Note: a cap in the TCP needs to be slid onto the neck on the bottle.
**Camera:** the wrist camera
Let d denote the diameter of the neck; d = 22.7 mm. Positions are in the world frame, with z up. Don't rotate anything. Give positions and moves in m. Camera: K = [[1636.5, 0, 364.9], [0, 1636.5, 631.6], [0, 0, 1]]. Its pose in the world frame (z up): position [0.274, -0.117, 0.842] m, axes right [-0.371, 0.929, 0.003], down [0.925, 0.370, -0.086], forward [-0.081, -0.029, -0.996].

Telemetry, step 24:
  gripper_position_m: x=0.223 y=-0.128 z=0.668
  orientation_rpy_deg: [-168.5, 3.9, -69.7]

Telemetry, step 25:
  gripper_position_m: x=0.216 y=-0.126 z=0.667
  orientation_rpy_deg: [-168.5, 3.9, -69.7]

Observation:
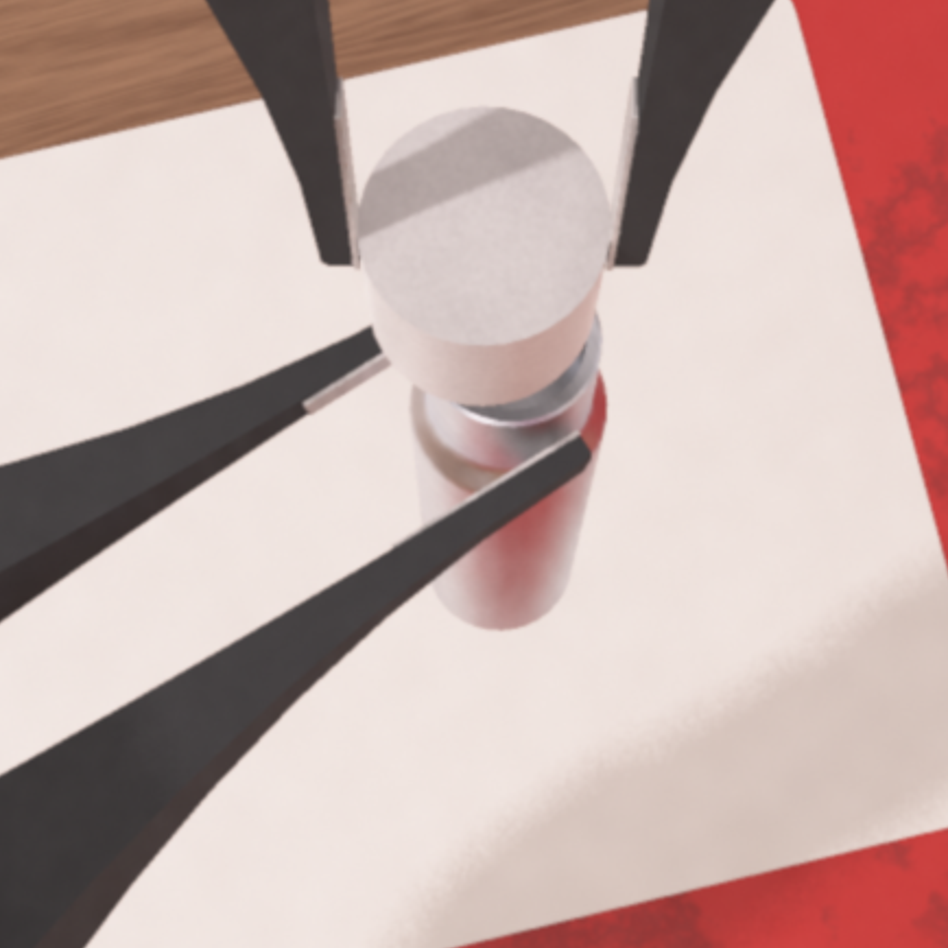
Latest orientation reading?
[-168.5, 3.9, -69.7]
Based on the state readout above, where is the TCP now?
x=0.216 y=-0.126 z=0.667
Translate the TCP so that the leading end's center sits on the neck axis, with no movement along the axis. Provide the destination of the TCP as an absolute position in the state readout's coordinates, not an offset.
x=0.215 y=-0.122 z=0.667
